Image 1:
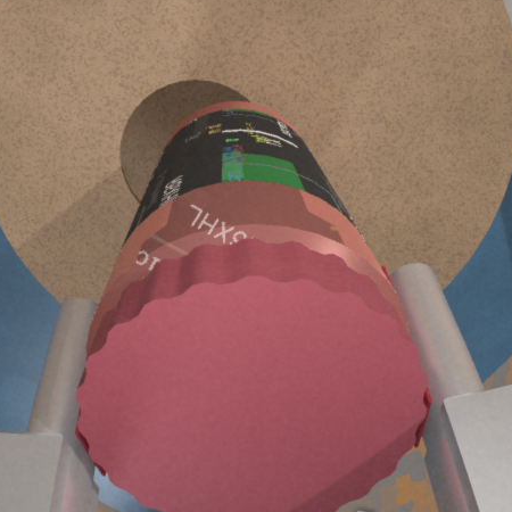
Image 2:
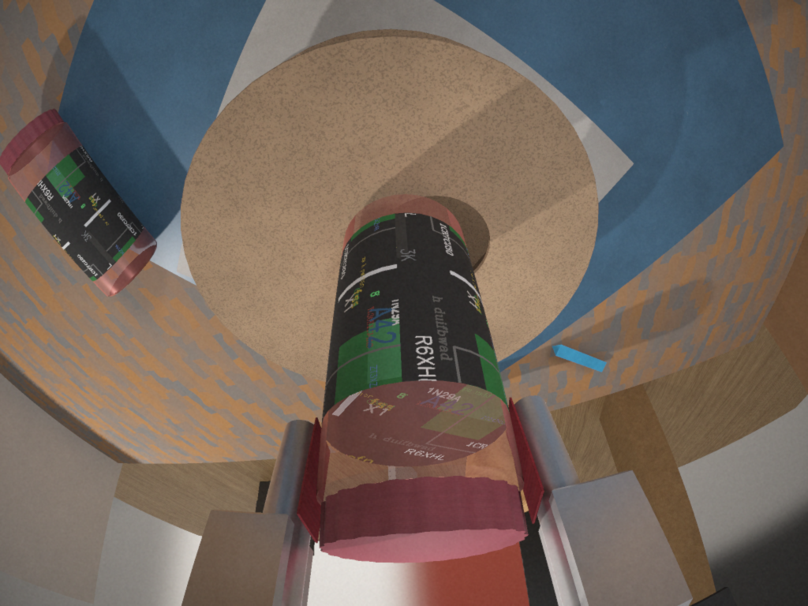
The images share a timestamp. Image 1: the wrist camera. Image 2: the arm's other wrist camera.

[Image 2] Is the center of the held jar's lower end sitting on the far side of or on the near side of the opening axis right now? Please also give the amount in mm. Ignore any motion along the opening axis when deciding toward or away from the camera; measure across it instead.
near side, 7.8 mm
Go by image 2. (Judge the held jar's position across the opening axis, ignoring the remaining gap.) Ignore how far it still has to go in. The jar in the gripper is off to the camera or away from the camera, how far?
To the camera, 7.8 mm.
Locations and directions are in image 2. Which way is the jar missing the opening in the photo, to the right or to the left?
It's missing it to the left.
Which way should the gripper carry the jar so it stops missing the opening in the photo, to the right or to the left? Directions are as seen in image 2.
It should carry it to the right.
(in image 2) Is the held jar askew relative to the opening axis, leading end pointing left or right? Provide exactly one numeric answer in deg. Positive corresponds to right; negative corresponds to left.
0.9
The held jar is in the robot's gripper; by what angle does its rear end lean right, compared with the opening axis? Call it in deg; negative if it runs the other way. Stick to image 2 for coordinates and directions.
-0.9
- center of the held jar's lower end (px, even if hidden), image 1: (235,175)
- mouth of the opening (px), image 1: (196,157)
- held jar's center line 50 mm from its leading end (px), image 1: (239,227)
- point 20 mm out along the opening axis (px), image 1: (192,172)
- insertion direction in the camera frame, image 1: [0.00, -0.21, 0.98]
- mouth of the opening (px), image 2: (432,248)
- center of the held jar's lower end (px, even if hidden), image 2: (403,245)
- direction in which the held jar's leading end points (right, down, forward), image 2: [-0.04, -0.69, 0.72]
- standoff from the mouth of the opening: 4.9 mm
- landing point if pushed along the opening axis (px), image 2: (403,239)
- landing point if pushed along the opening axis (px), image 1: (235,171)
